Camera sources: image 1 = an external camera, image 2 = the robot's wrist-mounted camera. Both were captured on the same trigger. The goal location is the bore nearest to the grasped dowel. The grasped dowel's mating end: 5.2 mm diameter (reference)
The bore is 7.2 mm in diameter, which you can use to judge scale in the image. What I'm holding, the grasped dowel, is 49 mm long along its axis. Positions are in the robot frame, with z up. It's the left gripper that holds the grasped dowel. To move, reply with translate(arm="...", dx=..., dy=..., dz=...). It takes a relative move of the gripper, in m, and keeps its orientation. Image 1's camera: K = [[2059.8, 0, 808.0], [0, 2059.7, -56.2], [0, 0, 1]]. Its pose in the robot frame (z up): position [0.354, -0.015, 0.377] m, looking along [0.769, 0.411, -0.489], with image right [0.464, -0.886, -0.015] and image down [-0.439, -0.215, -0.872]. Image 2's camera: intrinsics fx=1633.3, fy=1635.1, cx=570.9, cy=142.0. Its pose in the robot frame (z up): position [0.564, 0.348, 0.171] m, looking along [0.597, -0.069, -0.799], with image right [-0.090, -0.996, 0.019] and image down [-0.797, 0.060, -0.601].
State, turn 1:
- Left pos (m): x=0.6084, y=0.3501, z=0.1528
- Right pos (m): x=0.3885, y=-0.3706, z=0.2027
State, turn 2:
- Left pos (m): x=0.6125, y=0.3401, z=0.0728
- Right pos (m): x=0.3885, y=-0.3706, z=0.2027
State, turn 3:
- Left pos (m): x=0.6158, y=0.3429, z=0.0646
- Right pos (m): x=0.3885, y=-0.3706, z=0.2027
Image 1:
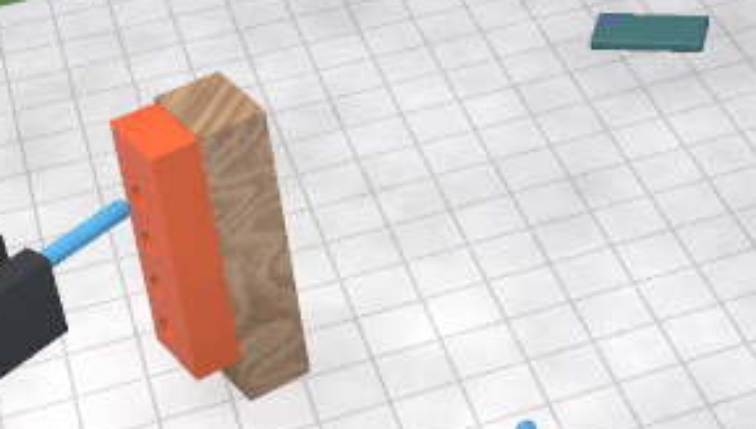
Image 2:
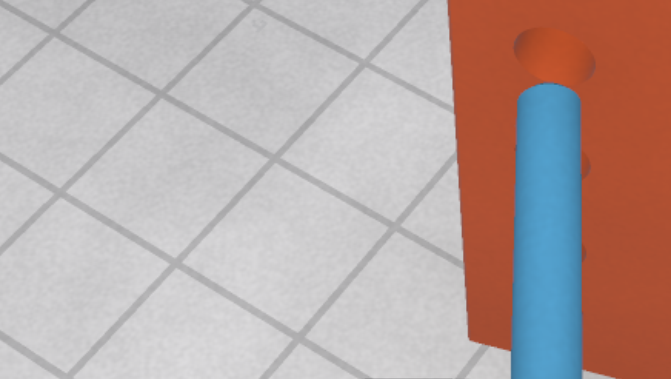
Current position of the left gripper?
x=0.6158, y=0.3429, z=0.0646
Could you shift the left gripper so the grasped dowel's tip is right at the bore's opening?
translate(arm="left", dx=0.0040, dy=-0.0008, dz=0.0002)
